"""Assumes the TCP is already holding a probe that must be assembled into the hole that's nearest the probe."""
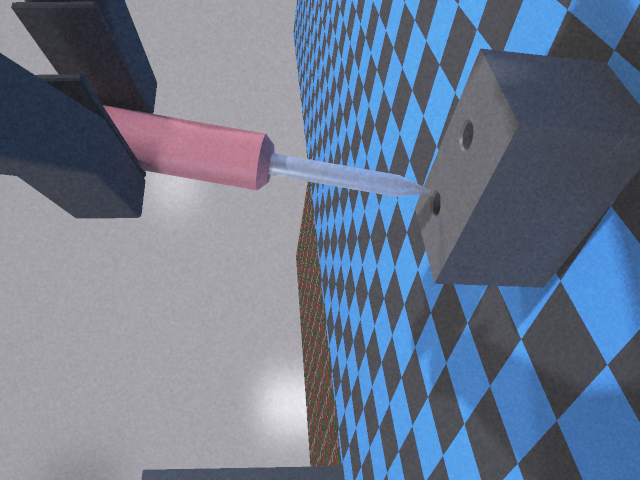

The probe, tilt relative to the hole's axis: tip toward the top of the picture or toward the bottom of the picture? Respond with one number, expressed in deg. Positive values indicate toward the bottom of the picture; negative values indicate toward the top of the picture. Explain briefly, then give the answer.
Tip at (430, 191)
50 mm back along its center line: (206, 152)
If it were straight, that would be at (197, 176)
The difference has a component of 26.0 px toward the top of the picture
At about 4.74 px/mm, that's 26.0 / 4.74 = 5.5 mm
Its rear end leans asin(5.5 / 50) = 6° that way, so its tip points toward the bottom of the picture
So: 6
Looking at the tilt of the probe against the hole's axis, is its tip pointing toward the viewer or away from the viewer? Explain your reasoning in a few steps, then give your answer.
If it were straight, the probe would be seen about 69° from end-on
It's seen about 79° from end-on
Its rear end leans 79 - 69 = 10° away from the viewer, so its tip points toward the viewer
So: Toward
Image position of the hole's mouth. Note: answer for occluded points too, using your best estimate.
(435, 204)
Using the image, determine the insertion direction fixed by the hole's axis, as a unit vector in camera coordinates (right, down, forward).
[0.99, 0.05, 0.15]
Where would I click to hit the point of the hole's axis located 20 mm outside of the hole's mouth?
(347, 199)
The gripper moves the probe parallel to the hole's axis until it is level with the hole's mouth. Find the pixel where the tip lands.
(439, 192)
